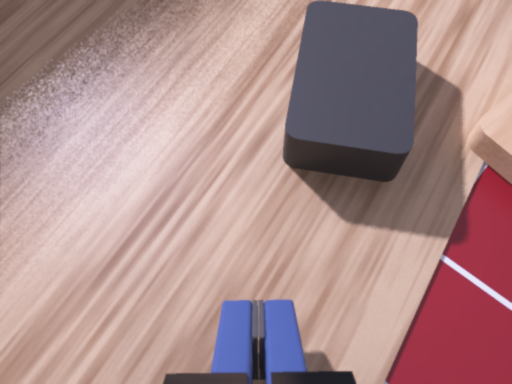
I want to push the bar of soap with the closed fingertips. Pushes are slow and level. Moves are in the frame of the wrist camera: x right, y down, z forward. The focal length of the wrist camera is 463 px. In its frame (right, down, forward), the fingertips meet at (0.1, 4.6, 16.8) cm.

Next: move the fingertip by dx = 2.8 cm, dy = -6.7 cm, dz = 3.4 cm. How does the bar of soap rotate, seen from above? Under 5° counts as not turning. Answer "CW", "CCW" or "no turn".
no turn

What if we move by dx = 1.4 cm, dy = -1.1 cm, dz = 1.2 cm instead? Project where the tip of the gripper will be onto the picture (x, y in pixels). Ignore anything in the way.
(294, 280)
